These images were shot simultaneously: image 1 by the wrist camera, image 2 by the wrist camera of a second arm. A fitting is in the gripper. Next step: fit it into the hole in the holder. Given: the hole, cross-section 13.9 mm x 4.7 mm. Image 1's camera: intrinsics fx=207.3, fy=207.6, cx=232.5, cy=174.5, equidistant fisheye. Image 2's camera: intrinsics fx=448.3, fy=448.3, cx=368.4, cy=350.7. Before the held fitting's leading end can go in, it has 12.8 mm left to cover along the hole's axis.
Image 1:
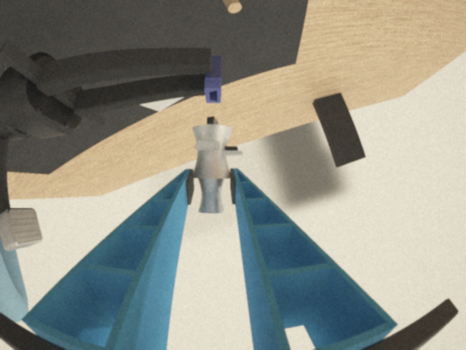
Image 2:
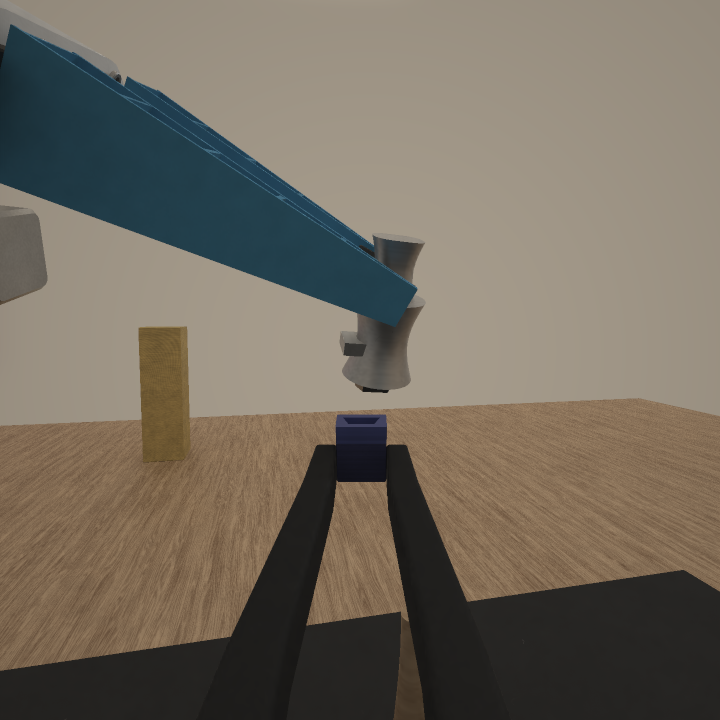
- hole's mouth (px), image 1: [213, 96]
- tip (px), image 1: [212, 118]
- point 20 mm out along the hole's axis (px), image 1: [212, 127]
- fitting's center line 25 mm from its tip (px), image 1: [211, 161]
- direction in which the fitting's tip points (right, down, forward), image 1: [0.01, -1.00, -0.02]
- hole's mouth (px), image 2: [361, 420]
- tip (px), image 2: [374, 389]
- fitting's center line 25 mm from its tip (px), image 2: [384, 323]
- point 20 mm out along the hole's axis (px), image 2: [361, 370]
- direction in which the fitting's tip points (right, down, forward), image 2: [-0.14, 0.92, 0.37]
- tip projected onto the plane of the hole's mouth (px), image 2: [374, 420]
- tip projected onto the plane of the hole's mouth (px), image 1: [213, 99]

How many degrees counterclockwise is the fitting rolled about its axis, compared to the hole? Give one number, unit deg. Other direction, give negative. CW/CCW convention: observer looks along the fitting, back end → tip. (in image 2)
10.0

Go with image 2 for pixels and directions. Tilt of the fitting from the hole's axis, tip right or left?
left

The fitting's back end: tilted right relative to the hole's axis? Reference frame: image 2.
yes
